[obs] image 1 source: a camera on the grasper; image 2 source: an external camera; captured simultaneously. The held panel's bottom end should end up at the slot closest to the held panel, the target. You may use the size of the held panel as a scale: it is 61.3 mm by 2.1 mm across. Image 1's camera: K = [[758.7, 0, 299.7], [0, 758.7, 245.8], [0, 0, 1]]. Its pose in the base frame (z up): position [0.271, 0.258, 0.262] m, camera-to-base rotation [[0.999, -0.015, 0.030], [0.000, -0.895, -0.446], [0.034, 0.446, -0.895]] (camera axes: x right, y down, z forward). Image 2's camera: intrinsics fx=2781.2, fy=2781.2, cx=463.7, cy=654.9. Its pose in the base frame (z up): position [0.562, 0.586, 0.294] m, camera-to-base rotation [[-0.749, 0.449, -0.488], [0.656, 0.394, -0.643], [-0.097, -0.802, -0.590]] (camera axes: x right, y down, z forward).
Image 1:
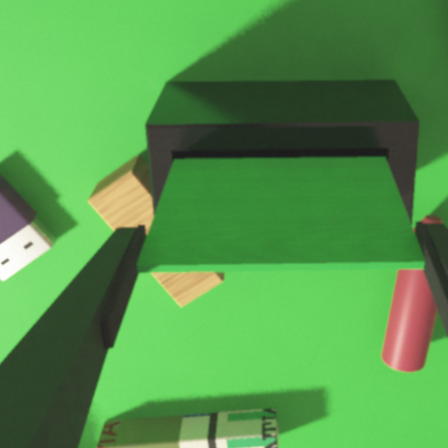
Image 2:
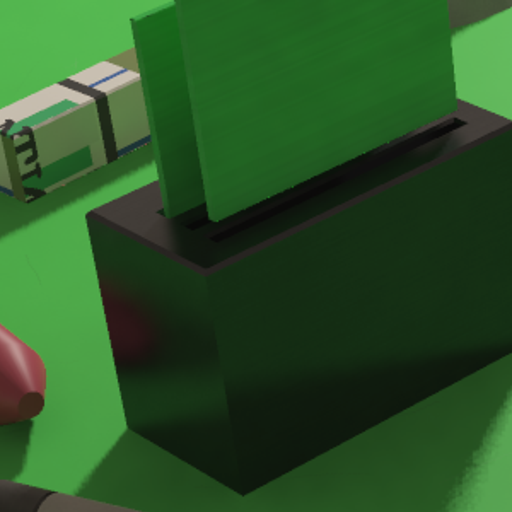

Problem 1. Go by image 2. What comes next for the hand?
It's lined up and straight, so guide it straight in.
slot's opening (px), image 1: (280, 156)
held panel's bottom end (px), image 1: (280, 161)
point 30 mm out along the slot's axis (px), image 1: (282, 195)
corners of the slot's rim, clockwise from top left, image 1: (173, 152), (386, 149), (386, 160), (174, 163)
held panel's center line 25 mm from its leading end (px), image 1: (280, 193)
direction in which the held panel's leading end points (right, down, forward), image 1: [-0.03, -0.44, 0.90]
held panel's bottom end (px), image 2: (336, 163)
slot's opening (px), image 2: (339, 177)
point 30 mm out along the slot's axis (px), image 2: (319, 34)
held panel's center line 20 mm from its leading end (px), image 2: (324, 68)
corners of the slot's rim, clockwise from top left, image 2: (207, 235), (453, 118), (464, 123), (217, 240)
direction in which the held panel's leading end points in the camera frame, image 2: [0.09, 0.80, 0.59]
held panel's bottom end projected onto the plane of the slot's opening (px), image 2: (338, 176)
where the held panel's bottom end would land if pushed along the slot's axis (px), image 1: (280, 157)
